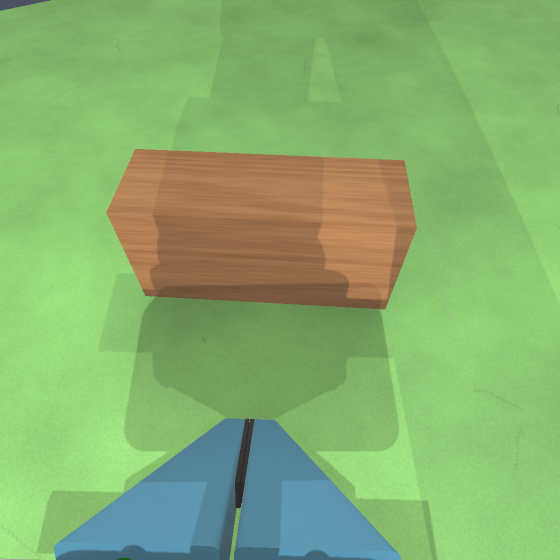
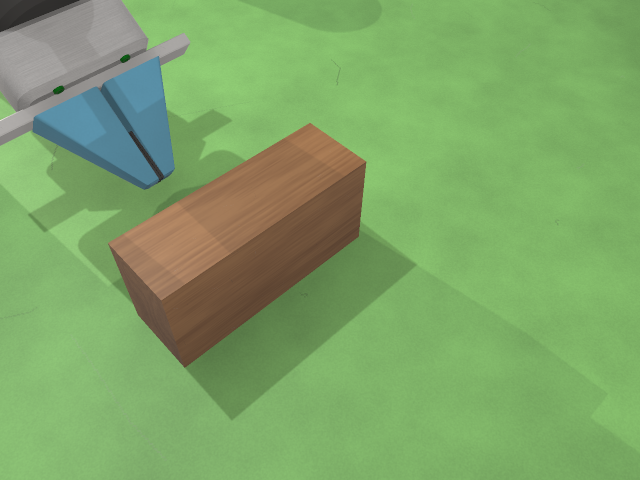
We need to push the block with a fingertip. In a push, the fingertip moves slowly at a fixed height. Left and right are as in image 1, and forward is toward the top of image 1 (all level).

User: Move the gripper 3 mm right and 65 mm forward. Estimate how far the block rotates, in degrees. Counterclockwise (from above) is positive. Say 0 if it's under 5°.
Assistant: 0

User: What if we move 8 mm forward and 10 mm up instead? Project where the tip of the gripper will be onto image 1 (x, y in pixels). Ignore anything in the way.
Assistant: (249, 394)
